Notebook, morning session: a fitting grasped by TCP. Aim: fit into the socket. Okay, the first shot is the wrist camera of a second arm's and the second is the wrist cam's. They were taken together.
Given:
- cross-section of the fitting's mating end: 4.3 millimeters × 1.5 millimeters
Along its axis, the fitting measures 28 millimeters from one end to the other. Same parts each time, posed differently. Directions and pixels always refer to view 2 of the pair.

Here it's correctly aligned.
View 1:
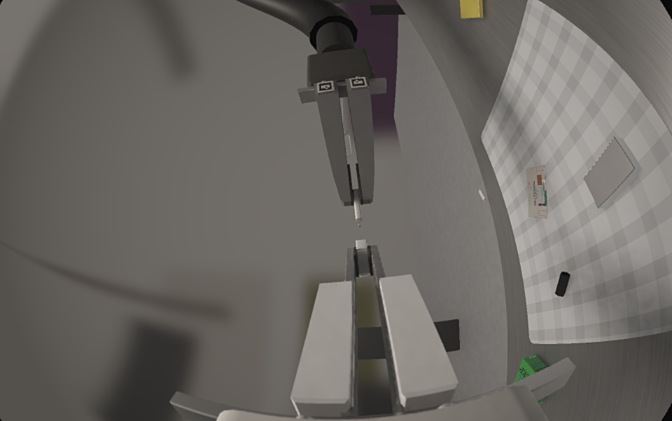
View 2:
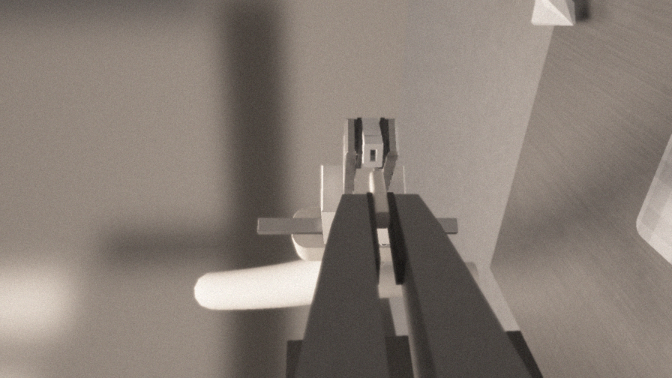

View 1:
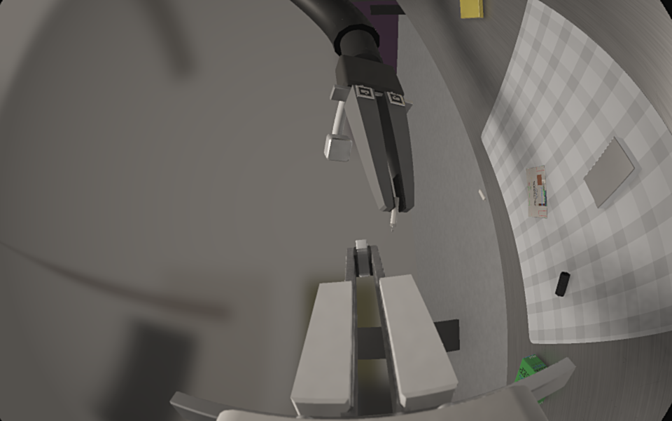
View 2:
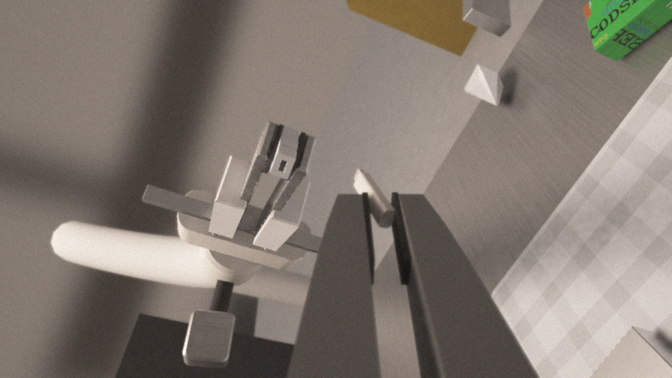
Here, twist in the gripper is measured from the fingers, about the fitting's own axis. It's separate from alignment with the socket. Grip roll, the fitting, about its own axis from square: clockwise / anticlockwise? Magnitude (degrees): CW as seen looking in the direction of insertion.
22 deg clockwise
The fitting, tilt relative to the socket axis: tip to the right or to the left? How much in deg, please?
17 deg left
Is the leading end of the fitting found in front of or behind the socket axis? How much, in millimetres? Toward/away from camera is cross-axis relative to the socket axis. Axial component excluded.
5 mm in front
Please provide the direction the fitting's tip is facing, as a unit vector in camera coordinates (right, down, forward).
[-0.29, -0.52, 0.80]

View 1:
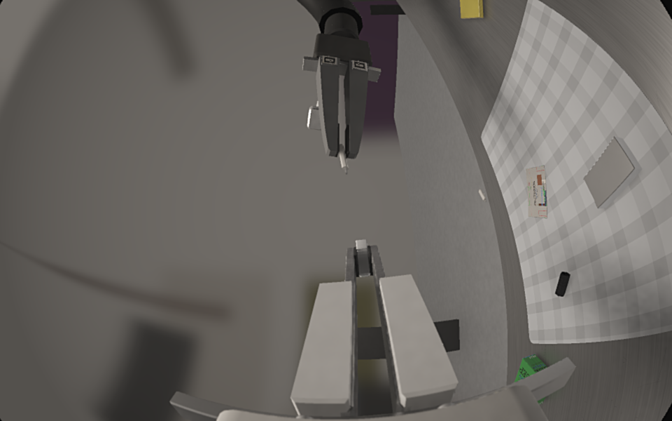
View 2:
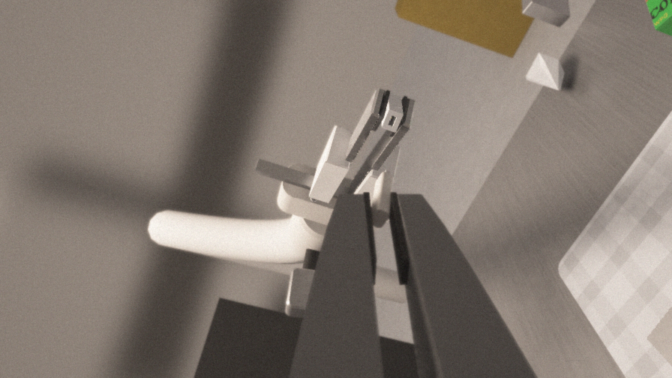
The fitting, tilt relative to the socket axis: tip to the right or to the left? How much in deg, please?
4 deg right
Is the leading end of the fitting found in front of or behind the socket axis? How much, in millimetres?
6 mm in front
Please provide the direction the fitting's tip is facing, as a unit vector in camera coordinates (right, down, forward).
[0.16, -0.51, 0.84]

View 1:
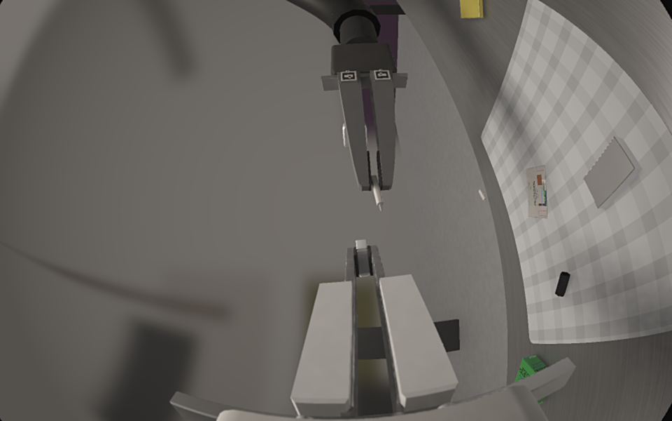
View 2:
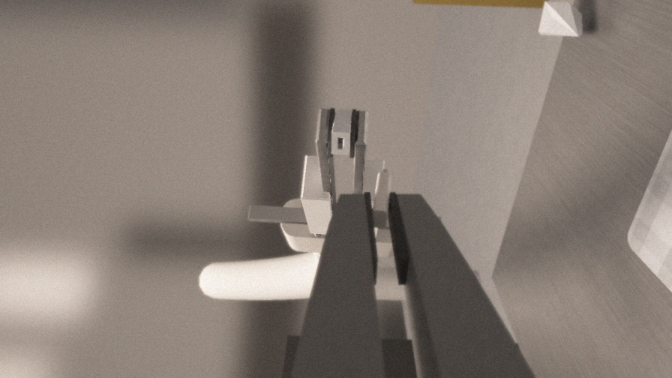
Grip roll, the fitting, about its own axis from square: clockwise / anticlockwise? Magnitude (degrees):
0 deg
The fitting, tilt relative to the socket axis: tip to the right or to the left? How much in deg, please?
5 deg right
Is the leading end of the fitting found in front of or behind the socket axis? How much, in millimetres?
1 mm in front
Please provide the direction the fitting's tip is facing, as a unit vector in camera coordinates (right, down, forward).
[0.16, -0.53, 0.84]

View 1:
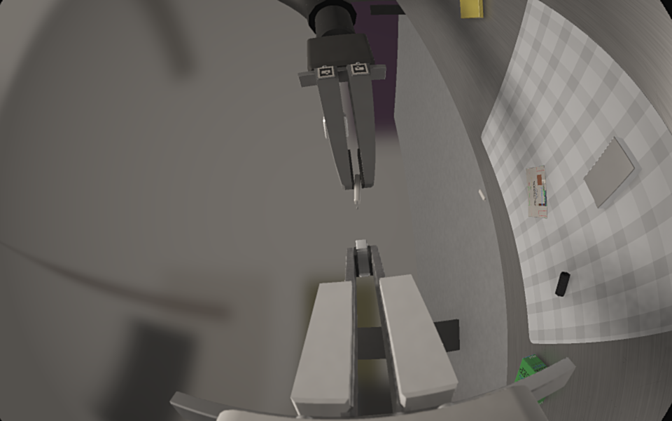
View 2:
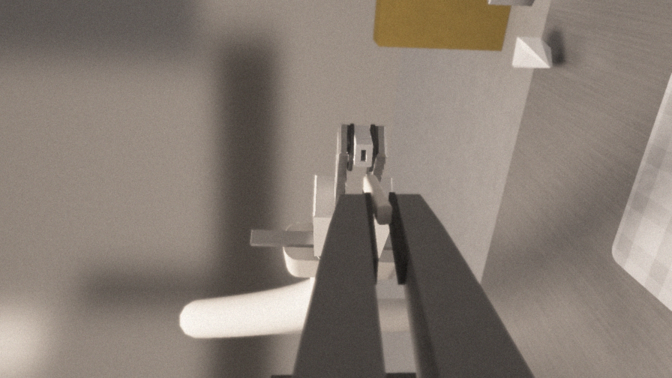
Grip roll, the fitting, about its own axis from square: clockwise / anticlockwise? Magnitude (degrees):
0 deg
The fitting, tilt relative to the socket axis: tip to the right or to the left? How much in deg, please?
7 deg left
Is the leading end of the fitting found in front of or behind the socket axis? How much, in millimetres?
3 mm in front
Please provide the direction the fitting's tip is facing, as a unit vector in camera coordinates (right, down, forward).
[-0.12, -0.42, 0.90]

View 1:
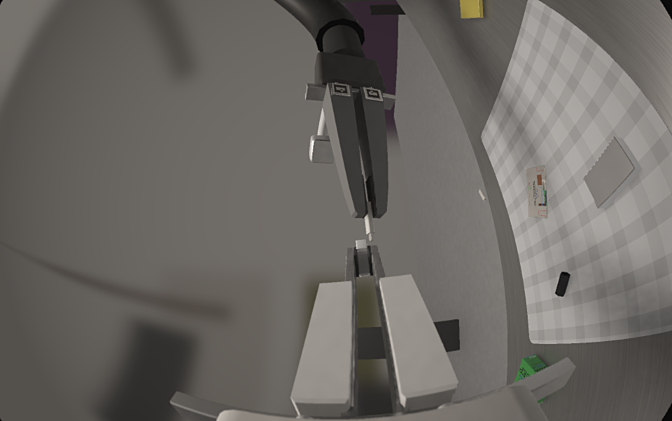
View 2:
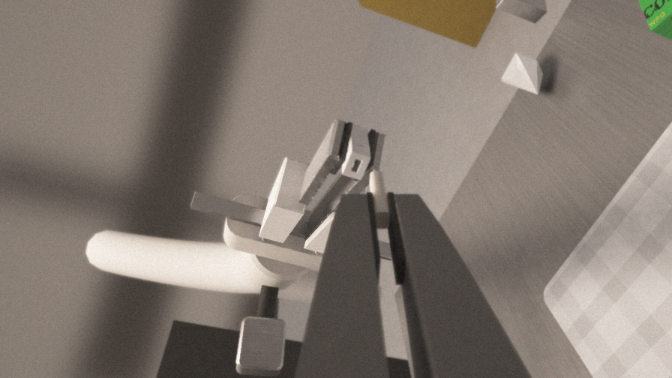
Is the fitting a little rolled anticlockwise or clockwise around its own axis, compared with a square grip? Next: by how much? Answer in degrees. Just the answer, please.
0 deg
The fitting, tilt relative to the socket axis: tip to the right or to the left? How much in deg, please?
0 deg
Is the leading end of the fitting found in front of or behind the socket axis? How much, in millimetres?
3 mm behind
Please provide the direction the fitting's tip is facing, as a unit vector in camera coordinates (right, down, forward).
[0.00, -0.56, 0.83]
